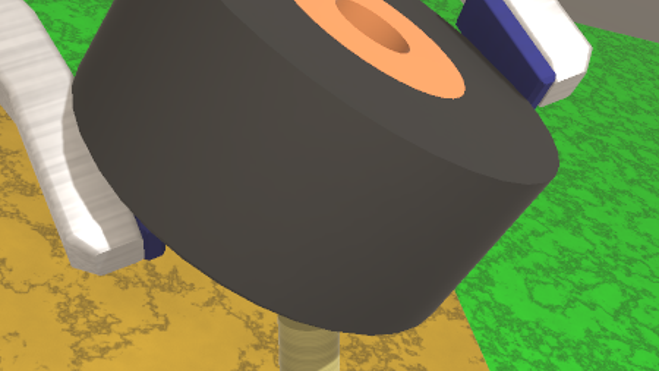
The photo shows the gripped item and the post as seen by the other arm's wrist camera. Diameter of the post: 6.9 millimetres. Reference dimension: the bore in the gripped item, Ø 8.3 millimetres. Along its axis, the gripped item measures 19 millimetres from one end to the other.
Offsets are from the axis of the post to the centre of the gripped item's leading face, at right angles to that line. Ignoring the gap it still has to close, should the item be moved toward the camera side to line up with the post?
No
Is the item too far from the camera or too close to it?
Too close to the camera, by 1.4 mm.
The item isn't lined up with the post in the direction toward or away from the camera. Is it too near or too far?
Too near
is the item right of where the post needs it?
no
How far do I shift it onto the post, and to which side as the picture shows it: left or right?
3.9 mm to the right
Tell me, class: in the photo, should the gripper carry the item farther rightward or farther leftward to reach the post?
It should carry it farther rightward.
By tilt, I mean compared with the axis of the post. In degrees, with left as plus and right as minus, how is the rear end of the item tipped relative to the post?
-33°
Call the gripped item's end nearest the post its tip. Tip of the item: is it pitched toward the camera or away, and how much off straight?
Away, 9°
